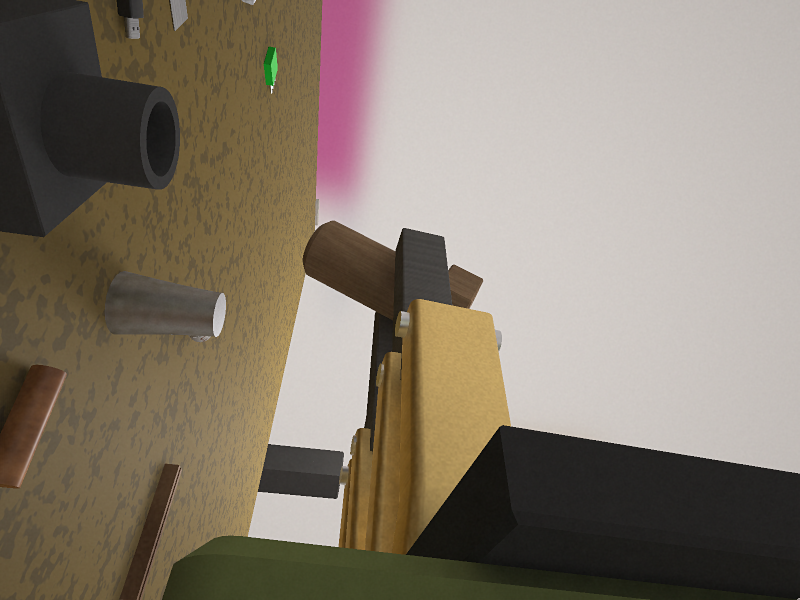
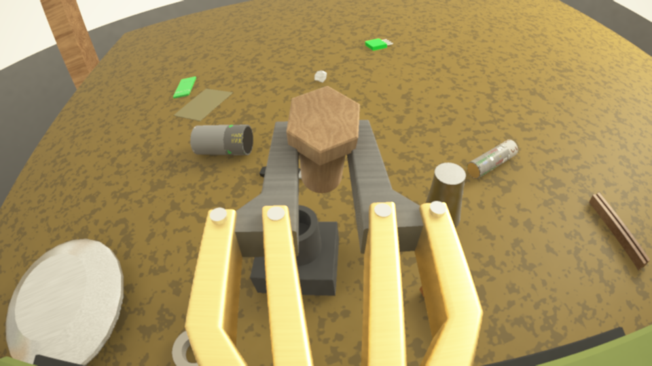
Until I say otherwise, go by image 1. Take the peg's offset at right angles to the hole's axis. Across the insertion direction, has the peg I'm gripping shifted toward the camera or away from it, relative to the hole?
It has shifted away from the camera.
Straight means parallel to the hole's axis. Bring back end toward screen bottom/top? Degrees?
Toward screen top, 17°
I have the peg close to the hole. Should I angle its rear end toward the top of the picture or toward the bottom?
Top
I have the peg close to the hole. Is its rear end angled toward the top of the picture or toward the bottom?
Bottom
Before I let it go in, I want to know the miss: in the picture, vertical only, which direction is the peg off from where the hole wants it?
Down
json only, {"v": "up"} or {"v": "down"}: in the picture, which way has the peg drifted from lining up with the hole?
{"v": "down"}
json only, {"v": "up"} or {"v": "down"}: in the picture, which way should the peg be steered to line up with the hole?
{"v": "up"}
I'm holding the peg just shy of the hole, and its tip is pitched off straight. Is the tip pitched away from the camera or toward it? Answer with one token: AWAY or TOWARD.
AWAY
